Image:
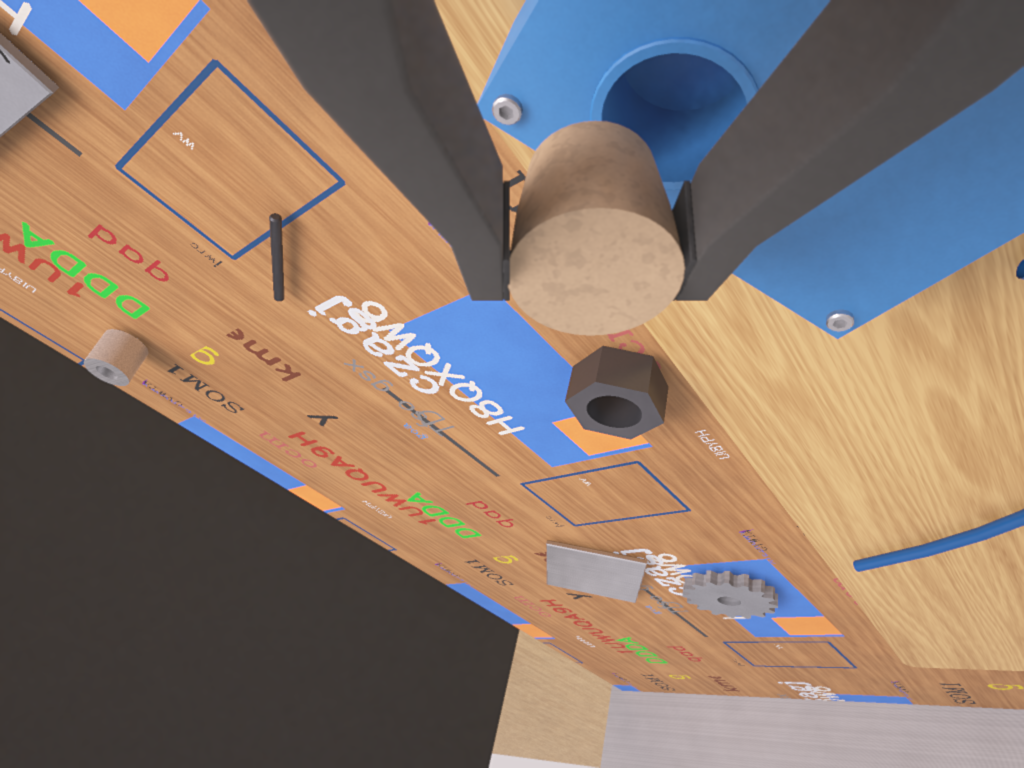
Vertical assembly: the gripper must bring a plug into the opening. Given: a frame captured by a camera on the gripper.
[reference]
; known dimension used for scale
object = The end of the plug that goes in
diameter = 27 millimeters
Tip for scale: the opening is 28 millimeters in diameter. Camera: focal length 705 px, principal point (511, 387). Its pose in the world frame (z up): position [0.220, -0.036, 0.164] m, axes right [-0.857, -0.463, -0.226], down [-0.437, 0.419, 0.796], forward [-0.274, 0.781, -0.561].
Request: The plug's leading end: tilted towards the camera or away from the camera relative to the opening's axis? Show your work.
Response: If it were straight, the plug would be seen about 38° from end-on
It's seen about 37° from end-on
Its back end leans 38 - 37 = 1° towards the camera, so its leading end points away from the camera
Final answer: away
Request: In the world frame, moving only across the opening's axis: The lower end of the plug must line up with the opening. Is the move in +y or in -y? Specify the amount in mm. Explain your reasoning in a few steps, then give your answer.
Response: Move right ≈ 12.9 mm, along [-0.90, -0.44, 0.00]
Move away from the camera ≈ -2.4 mm, along [-0.44, 0.90, 0.00]
y: 12.9 × -0.44 + -2.4 × 0.9 = -7.8 mm
Final answer: -y, 7.8 mm
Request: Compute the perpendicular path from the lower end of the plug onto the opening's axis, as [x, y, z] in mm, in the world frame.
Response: [-10.5, -7.9, 0.0]
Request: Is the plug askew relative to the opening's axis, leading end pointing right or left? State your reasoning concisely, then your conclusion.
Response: Leading end at (590, 177)
20 mm back along its center line: (593, 252)
If it were straight, that would be at (571, 252)
The difference has a component of 21.5 px right
At about 5.93 px/mm, that's 21.5 / 5.93 = 3.6 mm
Its back end leans asin(3.6 / 20) = 10° that way, so its leading end points left
Final answer: left
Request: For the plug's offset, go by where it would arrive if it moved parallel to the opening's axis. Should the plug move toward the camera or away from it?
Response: toward
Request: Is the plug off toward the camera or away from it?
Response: away
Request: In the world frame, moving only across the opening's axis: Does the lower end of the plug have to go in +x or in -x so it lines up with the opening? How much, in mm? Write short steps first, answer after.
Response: Move right ≈ 12.9 mm, along [-0.90, -0.44, 0.00]
Move away from the camera ≈ -2.4 mm, along [-0.44, 0.90, 0.00]
x: 12.9 × -0.9 + -2.4 × -0.44 = -10.6 mm
Final answer: -x, 10.6 mm
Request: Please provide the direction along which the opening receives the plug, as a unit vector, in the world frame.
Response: [0.00, 0.00, -1.00]
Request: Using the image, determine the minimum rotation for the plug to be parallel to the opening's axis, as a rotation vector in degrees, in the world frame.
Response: [-6, 9, 0]
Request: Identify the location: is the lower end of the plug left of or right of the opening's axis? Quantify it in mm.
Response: left, 12.9 mm
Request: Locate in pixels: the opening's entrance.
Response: (672, 122)
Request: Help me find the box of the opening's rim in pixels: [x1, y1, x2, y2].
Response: [601, 53, 747, 182]
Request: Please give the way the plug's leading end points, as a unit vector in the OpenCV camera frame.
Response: [0.04, -0.80, 0.59]
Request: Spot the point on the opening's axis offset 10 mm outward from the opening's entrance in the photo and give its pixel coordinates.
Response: (667, 154)
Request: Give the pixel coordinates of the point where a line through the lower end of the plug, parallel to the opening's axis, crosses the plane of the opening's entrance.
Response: (605, 122)
